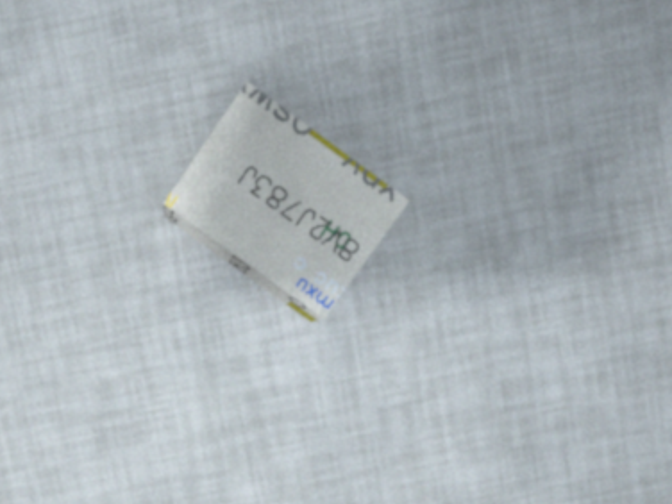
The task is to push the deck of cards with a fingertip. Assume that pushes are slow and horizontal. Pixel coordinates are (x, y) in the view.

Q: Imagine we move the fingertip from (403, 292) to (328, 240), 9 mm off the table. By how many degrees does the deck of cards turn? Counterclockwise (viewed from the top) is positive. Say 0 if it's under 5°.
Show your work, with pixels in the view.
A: In the view, it goes mostly left.
The center of mass is at (280, 208).
The push's line passes through the center of mass.
Pushing left, through the center of mass, slides it with almost no turn.
Answer: 0
